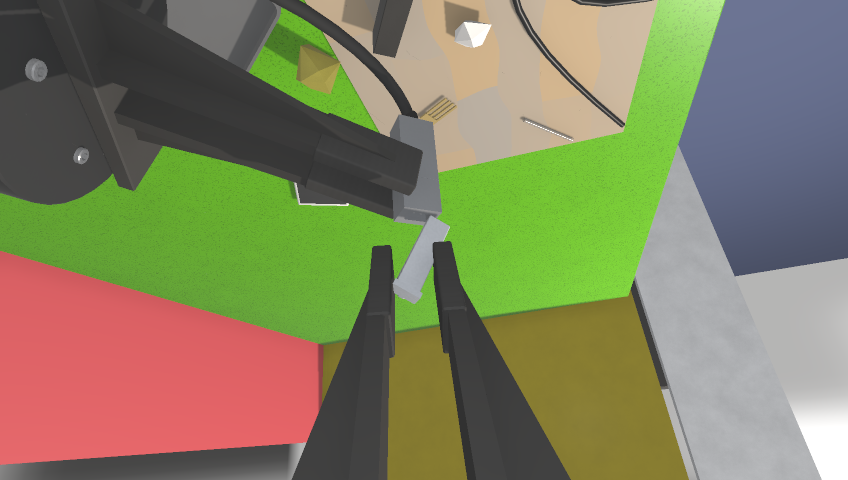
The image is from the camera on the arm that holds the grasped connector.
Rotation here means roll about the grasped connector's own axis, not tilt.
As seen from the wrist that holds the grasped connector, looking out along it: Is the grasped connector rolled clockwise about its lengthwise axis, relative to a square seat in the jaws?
yes
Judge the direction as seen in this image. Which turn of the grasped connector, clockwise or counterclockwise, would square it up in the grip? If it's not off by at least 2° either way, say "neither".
counterclockwise
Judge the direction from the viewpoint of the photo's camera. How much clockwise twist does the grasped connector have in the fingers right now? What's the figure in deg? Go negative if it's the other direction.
22.3
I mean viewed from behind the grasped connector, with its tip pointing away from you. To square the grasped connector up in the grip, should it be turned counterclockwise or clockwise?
counterclockwise
